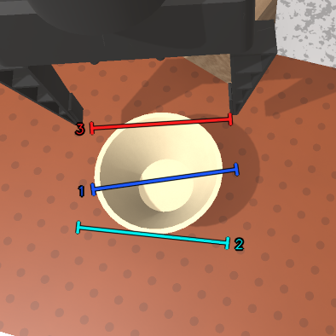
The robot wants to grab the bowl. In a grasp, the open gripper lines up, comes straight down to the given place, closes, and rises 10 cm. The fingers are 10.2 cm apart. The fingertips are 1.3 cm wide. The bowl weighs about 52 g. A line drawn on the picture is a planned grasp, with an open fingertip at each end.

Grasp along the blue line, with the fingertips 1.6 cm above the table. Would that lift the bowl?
Yes.
